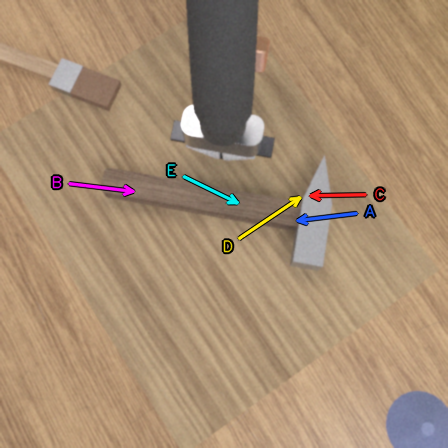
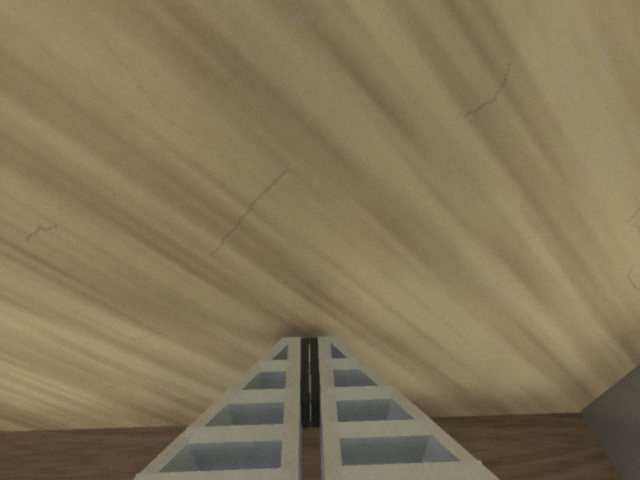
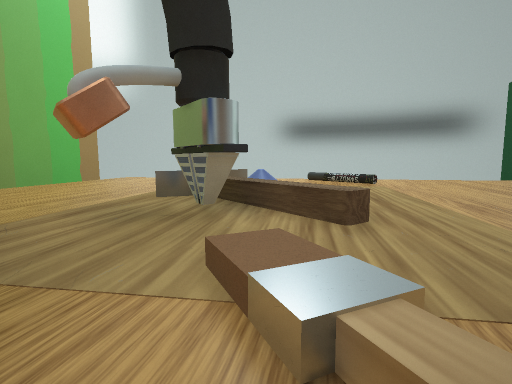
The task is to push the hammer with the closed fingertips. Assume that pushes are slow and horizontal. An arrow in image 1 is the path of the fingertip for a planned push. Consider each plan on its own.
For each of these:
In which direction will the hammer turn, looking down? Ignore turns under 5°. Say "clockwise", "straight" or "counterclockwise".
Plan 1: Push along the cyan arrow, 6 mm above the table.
counterclockwise
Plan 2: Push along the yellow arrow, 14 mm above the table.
clockwise
